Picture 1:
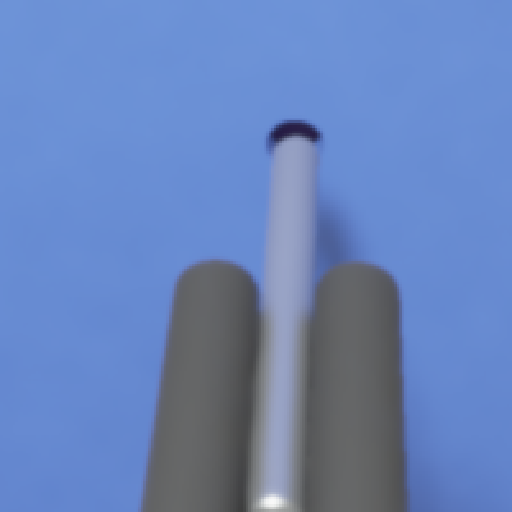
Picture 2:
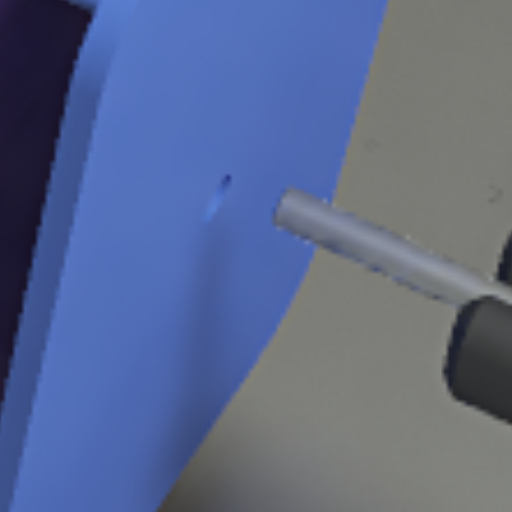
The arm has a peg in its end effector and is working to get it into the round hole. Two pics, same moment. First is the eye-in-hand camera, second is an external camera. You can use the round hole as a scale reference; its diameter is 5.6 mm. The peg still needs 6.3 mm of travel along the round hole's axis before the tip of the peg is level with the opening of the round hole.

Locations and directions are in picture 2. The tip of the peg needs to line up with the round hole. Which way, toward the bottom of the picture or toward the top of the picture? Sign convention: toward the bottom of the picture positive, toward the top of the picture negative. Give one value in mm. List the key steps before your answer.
Tip at [280, 204], round hole at [217, 199]
Gap along the axis ≈ 6.3 mm
Pushed straight in, it lands at [224, 175]
Its miss has a component of 24.2 px toward the top of the picture
Scale that way ≈ 10.12 px/mm
Offset = 24.2 / 10.12 = 2.4 mm
So: 2.4

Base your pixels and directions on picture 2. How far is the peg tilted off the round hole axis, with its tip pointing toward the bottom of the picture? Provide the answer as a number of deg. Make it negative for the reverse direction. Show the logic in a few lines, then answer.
Tip at [280, 204]
20 mm back along its center line: [466, 289]
If it were straight, that would be at [464, 298]
The difference has a component of 8.7 px toward the top of the picture
At about 10.32 px/mm, that's 8.7 / 10.32 = 0.8 mm
Its tail end leans asin(0.8 / 20) = 2° that way, so its tip points toward the bottom of the picture
So: 2

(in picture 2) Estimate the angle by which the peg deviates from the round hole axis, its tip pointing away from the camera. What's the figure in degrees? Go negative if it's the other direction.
3

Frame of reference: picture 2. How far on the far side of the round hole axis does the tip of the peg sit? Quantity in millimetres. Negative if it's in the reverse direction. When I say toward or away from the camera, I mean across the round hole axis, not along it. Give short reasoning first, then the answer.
Picture 2: tip at [280, 204], round hole at [217, 199]
Picture 1: tip at [296, 155], round hole at [295, 144]
Let g be the gap along the axis, d the offset away from picture 2's camera, and s the offset downward in picture 2
s ≈ -2.4 mm
In picture 2 it looks 5.8 mm out along the axis: 0.98 g + 0.18 d = 5.8
In picture 1 it looks 0.2 mm across the axis (right is positive): 0.67 d - 0.74 s = 0.2
Solving: g = 6.4 mm, d = -2.4 mm
So: -2.4
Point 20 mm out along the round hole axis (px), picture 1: [287, 287]
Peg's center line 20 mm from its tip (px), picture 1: [288, 293]
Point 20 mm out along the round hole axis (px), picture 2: [397, 292]
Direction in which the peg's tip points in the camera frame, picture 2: [-0.84, -0.39, 0.37]
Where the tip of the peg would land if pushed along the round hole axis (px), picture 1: [298, 114]
